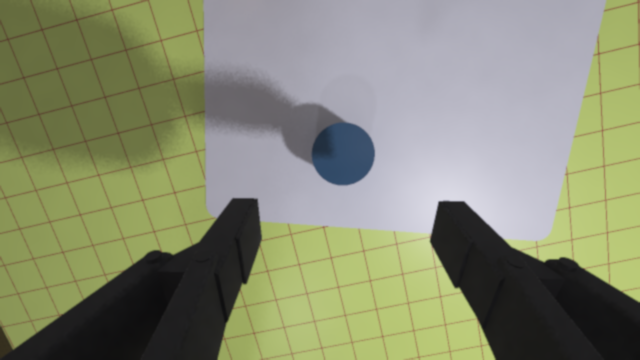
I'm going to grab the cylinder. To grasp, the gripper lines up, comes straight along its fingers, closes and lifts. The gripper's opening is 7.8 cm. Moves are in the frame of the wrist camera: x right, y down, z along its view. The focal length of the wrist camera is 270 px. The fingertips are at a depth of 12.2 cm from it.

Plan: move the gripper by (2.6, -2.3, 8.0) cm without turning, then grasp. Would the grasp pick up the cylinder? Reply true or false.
false

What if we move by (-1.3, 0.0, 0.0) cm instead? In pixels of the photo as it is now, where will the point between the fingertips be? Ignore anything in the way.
(316, 220)

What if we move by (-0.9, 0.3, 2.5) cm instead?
(325, 218)
